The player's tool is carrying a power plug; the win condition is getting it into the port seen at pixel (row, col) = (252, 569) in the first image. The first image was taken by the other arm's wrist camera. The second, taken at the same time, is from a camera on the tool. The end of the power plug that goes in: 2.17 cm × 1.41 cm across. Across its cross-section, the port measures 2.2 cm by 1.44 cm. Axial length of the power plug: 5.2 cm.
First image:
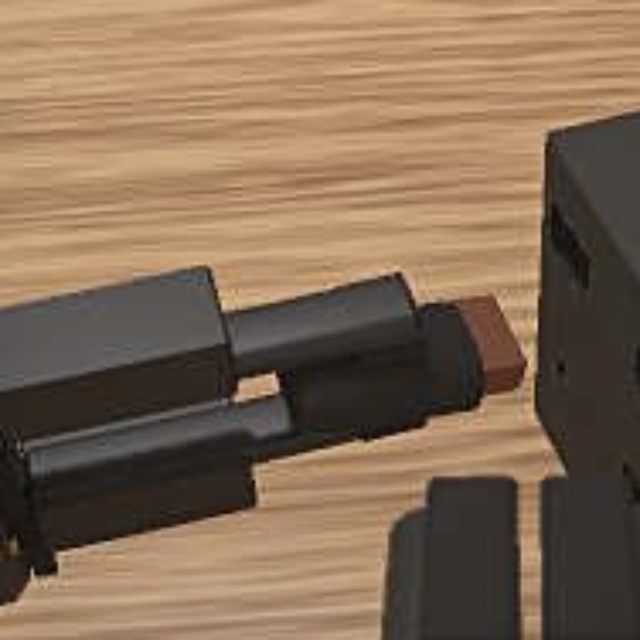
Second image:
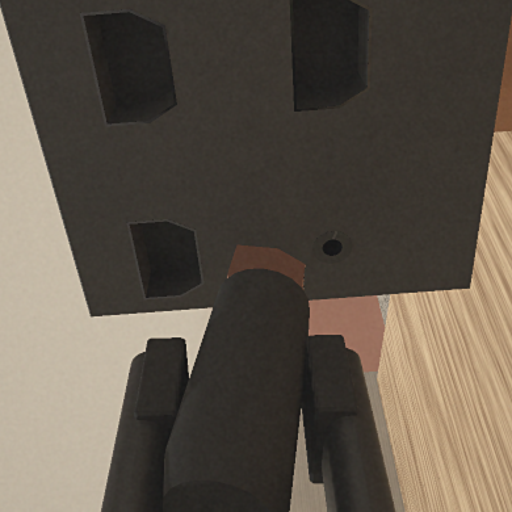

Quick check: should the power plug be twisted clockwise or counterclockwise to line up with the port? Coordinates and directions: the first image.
counterclockwise

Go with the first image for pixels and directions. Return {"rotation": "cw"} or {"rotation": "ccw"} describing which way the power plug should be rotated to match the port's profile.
{"rotation": "ccw"}

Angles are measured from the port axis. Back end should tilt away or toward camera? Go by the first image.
away

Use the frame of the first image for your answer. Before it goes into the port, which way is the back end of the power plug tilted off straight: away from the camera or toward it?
The back end is tilted 9° toward the camera.

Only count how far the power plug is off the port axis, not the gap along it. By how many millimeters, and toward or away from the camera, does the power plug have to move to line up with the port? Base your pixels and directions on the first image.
16.5 mm toward the camera.

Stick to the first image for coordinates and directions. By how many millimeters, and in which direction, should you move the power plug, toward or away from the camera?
16.5 mm toward the camera

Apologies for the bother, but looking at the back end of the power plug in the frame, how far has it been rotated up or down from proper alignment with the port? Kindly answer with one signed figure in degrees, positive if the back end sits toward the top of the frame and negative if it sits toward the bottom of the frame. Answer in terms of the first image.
+6°

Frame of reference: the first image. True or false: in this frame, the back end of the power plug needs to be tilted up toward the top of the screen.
False
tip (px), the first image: [504, 348]
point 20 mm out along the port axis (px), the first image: [485, 273]
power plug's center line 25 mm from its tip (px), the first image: [403, 363]
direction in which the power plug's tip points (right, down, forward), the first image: [0.89, -0.08, 0.44]
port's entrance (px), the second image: [167, 260]
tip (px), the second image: [270, 289]
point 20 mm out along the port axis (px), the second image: [158, 318]
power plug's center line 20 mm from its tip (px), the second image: [255, 358]
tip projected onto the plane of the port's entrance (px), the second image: [267, 245]
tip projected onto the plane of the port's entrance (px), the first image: [567, 330]
